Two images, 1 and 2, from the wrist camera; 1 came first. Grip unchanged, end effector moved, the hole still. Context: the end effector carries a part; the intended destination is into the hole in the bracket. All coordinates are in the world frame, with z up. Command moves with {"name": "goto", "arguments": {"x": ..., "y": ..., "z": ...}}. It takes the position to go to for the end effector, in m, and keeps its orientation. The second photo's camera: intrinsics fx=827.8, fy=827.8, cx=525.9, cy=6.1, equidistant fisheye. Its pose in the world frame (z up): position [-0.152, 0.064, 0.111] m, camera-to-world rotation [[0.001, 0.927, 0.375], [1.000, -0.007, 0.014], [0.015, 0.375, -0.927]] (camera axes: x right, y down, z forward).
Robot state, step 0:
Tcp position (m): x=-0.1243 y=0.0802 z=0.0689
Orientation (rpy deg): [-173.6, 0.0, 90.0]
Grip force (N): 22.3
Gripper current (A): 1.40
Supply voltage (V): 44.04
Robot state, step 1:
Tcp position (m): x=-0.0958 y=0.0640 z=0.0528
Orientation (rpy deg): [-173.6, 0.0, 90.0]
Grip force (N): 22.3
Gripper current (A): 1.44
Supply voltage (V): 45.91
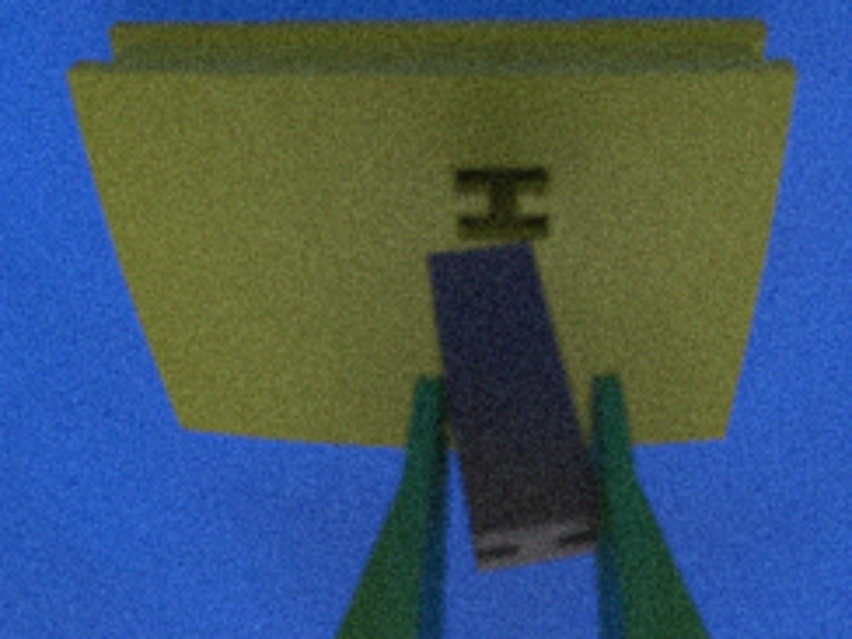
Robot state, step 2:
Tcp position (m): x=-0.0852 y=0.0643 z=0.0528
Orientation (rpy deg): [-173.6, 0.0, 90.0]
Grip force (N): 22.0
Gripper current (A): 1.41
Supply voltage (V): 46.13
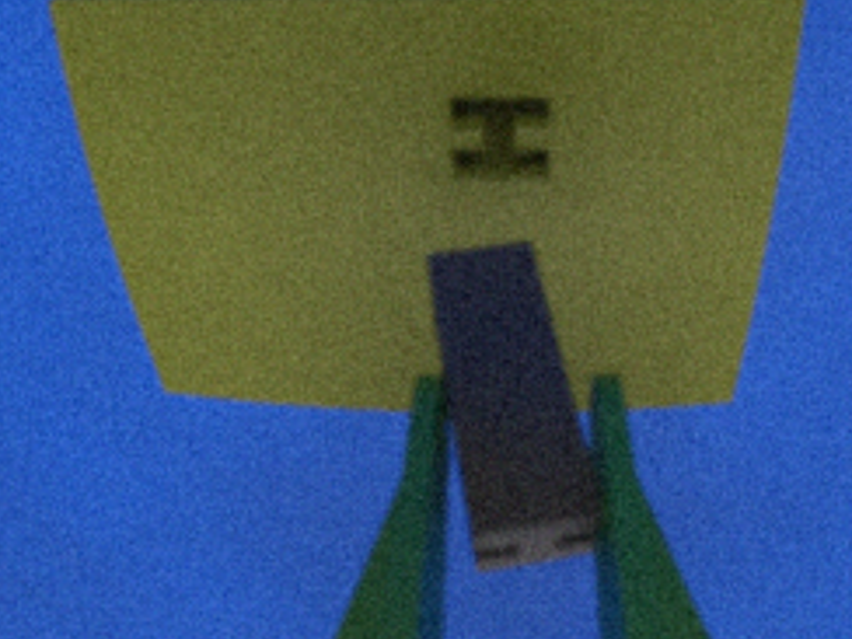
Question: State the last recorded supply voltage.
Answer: 46.13 V
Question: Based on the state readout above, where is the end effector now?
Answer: x=-0.0852 y=0.0643 z=0.0528
